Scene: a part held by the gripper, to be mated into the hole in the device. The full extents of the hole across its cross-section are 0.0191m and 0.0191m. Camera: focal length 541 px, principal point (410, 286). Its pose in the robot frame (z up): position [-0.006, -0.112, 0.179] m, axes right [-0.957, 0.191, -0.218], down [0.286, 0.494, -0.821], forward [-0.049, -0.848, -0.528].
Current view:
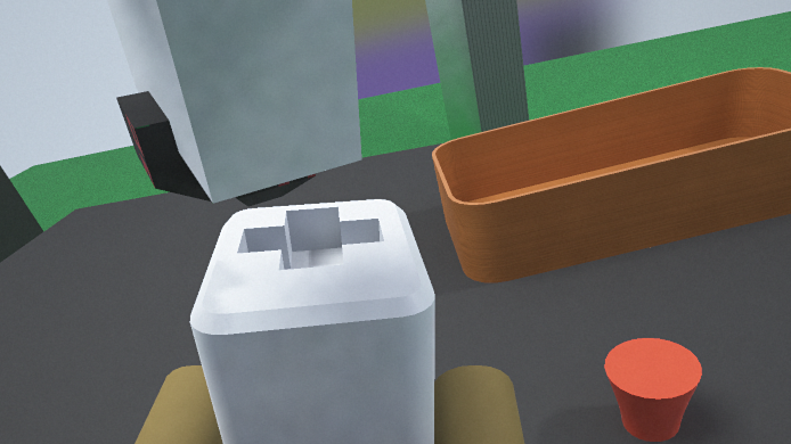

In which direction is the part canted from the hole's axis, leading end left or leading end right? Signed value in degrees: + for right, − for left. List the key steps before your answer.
Leading end at (250, 182)
10 mm back along its center line: (229, 89)
If it were straight, that would be at (232, 83)
The difference has a component of 2.7 px left
At about 10.81 px/mm, that's 2.7 / 10.81 = 0.2 mm
Its back end leans asin(0.2 / 10) = 1° that way, so its leading end points right
Answer: 1

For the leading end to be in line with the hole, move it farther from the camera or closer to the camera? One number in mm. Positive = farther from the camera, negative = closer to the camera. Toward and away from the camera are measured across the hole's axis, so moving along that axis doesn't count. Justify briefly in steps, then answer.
Leading end at (250, 182), hole at (311, 234)
Gap along the axis ≈ 11.9 mm
Pushed straight in, it lands at (267, 279)
Its miss has a component of 37.9 px closer to the camera
Scale that way ≈ 3.46 px/mm
Offset = 37.9 / 3.46 = 11.0 mm
Answer: 11.0

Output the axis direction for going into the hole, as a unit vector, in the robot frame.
[0.20, 0.00, -0.98]

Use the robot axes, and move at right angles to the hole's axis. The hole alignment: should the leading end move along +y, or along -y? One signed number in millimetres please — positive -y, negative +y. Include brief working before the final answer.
Move right ≈ 6.3 mm, along [-0.98, -0.06, -0.20]
Move farther from the camera ≈ 10.9 mm, along [0.06, -1.00, 0.01]
y: 6.3 × -0.06 + 10.9 × -1.0 = -11.3 mm
Answer: 11.3

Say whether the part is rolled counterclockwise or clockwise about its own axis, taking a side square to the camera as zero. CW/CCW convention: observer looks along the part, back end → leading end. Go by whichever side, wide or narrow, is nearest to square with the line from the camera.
counterclockwise

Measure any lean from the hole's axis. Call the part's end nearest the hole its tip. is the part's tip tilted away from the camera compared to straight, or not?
yes

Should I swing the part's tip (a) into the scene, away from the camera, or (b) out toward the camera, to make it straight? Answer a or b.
b

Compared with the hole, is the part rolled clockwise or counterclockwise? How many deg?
counterclockwise, 24 degrees

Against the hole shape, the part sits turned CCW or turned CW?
CCW

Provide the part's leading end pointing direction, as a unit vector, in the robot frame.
[0.18, -0.19, -0.96]
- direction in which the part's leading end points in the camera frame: [0.00, 0.75, 0.66]
